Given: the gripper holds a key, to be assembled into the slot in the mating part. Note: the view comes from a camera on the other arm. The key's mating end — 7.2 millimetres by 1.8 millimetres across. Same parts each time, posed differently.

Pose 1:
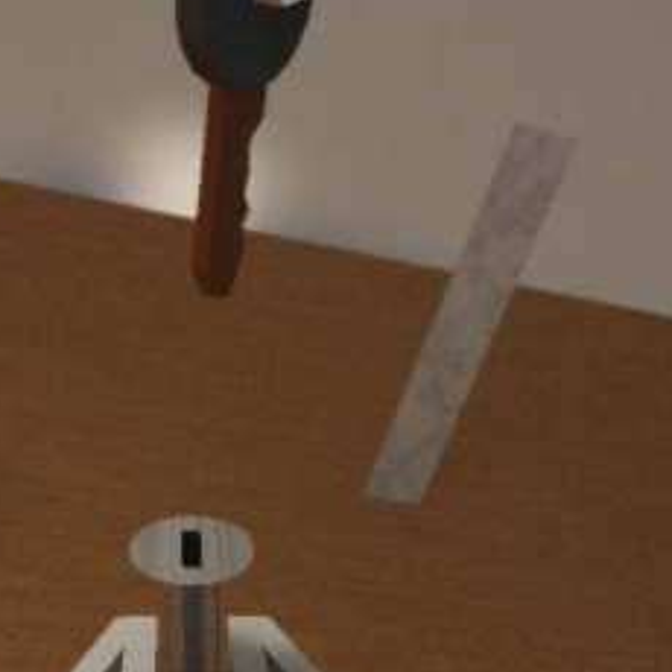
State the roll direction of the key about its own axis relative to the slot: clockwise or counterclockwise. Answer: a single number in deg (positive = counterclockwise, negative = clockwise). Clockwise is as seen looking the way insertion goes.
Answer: -35
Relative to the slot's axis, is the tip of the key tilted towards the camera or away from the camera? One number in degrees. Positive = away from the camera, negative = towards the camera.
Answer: -1
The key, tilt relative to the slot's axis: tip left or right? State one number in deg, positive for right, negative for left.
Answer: -6
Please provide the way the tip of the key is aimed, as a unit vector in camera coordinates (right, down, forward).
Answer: [-0.06, 0.92, 0.39]
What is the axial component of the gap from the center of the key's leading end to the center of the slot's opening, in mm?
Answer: 27 mm

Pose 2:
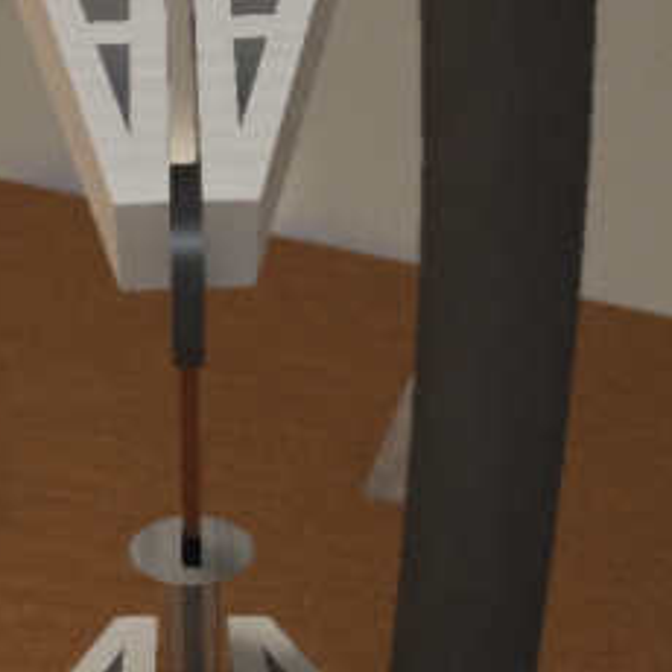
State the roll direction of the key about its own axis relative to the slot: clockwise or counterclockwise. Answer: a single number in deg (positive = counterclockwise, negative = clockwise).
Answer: 0
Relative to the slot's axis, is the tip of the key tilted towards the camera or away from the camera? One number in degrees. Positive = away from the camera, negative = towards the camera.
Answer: 0
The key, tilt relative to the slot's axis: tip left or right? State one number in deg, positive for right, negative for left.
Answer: 0
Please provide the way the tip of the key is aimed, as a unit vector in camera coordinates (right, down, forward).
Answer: [0.05, 0.92, 0.39]
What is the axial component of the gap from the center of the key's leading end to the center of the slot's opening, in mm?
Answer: 2 mm

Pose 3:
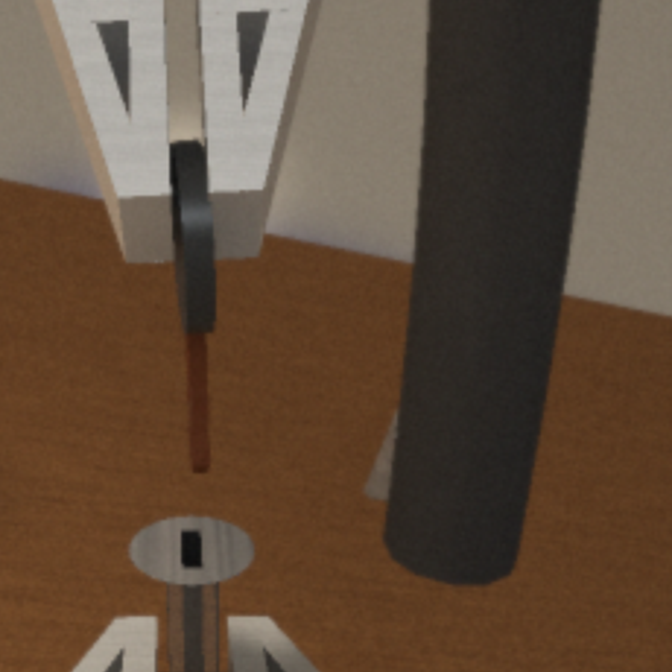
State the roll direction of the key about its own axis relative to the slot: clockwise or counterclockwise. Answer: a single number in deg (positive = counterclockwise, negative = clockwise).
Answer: 4
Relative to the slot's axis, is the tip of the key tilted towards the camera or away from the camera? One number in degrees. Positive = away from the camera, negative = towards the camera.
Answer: 10
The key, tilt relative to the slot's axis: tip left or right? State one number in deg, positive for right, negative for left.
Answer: 1
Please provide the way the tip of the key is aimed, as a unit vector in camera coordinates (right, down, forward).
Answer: [0.08, 0.83, 0.55]
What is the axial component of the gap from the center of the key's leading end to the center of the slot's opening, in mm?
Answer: 3 mm

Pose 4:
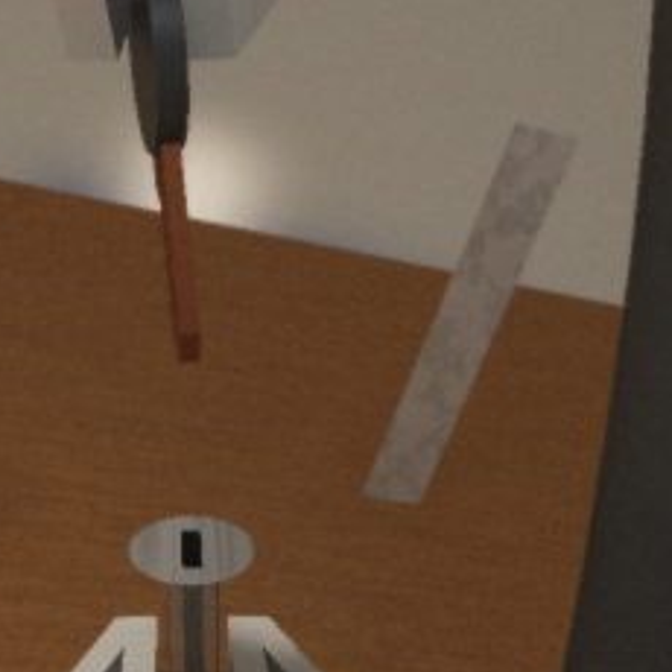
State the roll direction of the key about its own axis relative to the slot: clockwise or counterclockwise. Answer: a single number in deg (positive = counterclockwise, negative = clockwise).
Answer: 8
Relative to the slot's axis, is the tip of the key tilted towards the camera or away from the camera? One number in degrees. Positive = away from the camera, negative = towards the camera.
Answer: -15
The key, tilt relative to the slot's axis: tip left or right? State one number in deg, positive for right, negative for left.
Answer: 5
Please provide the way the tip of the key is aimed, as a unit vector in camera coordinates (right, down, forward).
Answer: [0.12, 0.98, 0.14]
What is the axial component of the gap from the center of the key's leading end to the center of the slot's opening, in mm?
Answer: 22 mm

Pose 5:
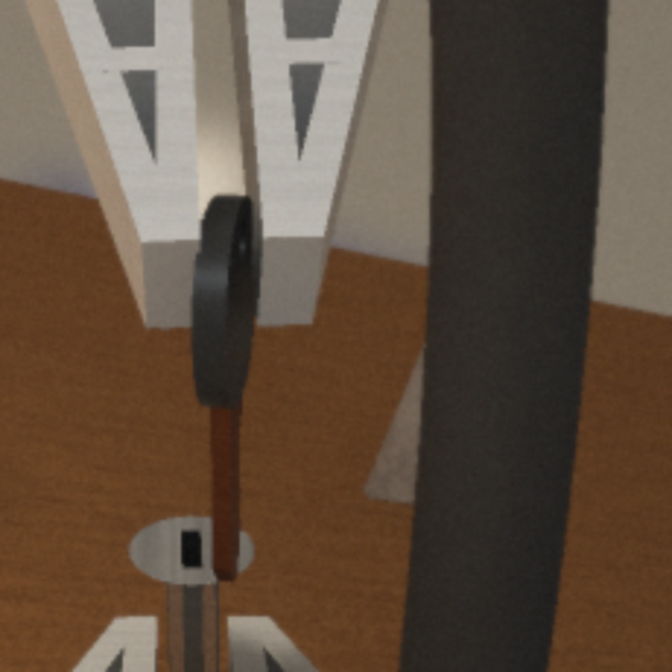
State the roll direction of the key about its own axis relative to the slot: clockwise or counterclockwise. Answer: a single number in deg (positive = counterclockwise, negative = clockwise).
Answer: -12
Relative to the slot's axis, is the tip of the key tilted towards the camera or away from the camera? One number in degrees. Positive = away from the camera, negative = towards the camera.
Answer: 0
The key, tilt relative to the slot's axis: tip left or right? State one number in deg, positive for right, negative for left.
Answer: 0
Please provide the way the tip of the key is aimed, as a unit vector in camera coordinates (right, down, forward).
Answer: [0.05, 0.92, 0.39]
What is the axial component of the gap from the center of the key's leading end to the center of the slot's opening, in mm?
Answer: 0 mm

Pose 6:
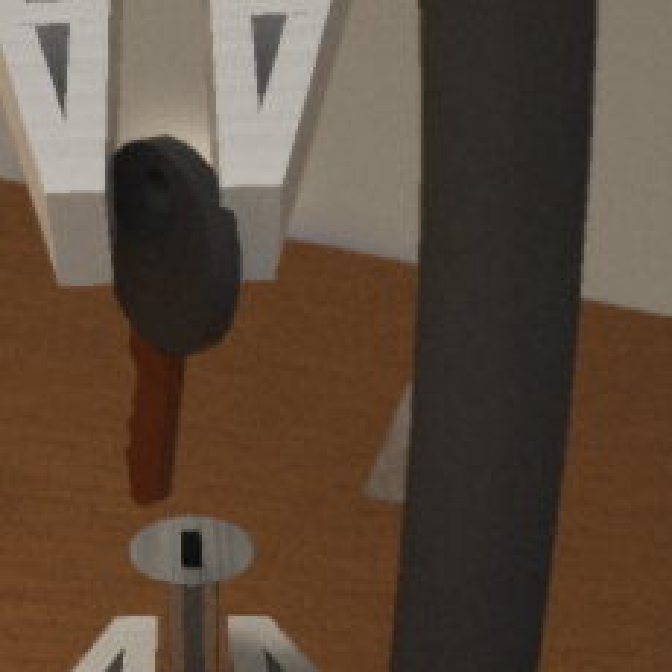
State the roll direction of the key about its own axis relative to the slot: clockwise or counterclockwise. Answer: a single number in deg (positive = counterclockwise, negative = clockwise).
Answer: 32
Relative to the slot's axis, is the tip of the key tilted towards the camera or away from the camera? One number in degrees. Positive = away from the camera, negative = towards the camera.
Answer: 11
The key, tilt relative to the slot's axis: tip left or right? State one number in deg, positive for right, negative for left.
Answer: -6
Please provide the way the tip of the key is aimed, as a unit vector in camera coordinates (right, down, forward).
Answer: [-0.04, 0.83, 0.56]
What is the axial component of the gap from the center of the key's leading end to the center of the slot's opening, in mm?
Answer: 6 mm
